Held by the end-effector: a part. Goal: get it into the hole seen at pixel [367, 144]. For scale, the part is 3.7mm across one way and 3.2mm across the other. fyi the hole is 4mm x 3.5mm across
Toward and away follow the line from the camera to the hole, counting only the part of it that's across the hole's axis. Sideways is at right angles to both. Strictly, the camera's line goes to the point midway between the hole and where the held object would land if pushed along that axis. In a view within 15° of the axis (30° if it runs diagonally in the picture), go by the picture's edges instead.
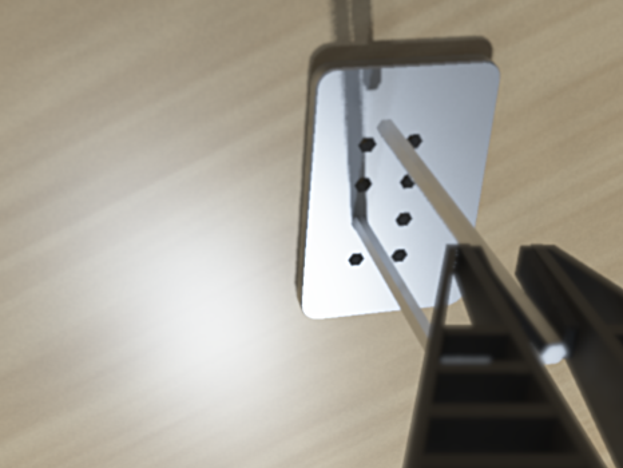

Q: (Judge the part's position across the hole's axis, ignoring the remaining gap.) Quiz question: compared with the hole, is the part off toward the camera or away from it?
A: Toward it
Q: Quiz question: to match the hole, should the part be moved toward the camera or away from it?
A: Away from it
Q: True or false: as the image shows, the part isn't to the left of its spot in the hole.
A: True
